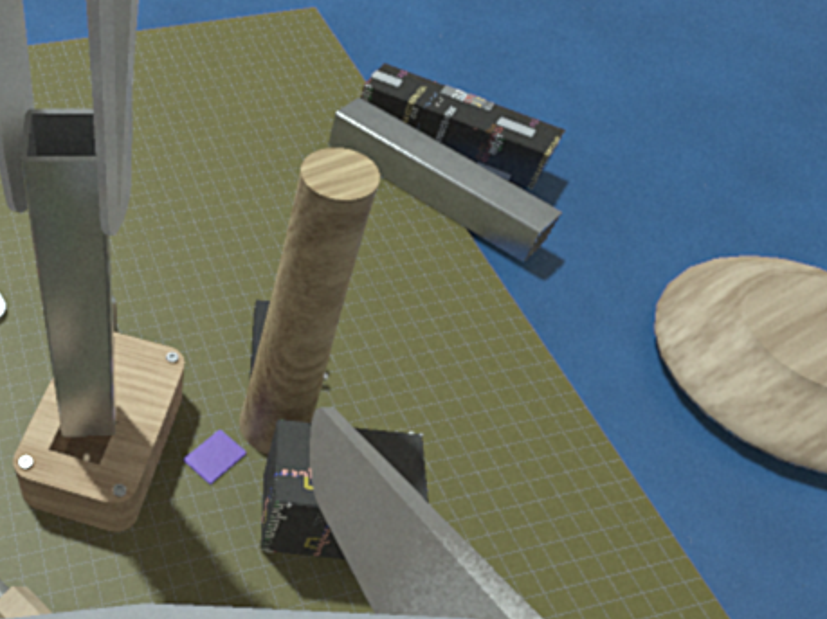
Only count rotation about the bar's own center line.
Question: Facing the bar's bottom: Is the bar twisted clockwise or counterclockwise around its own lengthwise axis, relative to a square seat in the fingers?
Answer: Clockwise
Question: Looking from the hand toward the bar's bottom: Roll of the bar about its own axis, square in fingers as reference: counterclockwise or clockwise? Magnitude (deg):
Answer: Counterclockwise, 19°
